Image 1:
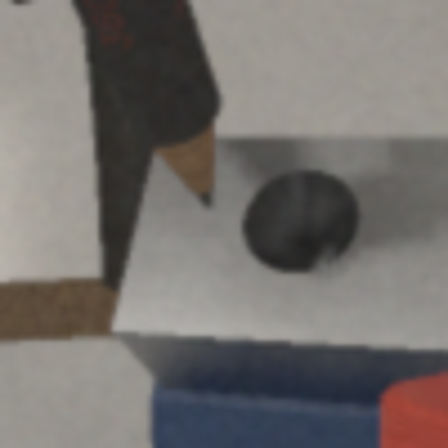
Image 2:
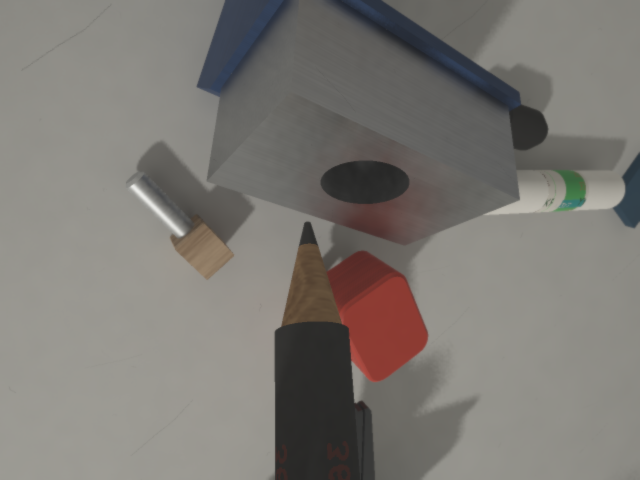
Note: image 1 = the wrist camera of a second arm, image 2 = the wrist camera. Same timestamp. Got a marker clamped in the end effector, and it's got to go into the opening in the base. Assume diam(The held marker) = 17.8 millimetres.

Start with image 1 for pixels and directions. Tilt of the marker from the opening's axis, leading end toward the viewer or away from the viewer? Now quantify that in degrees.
3° toward
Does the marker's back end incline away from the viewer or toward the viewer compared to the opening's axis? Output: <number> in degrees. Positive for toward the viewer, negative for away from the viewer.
-3
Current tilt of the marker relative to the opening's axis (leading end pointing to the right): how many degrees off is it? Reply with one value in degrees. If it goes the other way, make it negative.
-5
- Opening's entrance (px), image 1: [300, 220]
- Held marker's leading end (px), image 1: [209, 205]
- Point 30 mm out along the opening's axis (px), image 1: [266, 139]
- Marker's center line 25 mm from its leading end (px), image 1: [178, 124]
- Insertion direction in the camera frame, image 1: [0.34, 0.42, 0.84]
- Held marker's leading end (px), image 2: [307, 223]
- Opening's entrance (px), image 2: [364, 184]
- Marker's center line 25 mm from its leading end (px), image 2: [311, 314]
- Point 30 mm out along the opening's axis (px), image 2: [363, 285]
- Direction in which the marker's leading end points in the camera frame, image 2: [-0.05, -0.90, 0.42]
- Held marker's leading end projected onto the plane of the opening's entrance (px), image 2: [310, 174]
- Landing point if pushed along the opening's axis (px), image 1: [228, 240]
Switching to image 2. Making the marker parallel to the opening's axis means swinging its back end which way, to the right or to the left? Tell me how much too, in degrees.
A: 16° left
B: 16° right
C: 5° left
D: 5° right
C
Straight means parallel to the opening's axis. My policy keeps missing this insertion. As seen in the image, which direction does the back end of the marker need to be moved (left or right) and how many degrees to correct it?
Left, 5 degrees
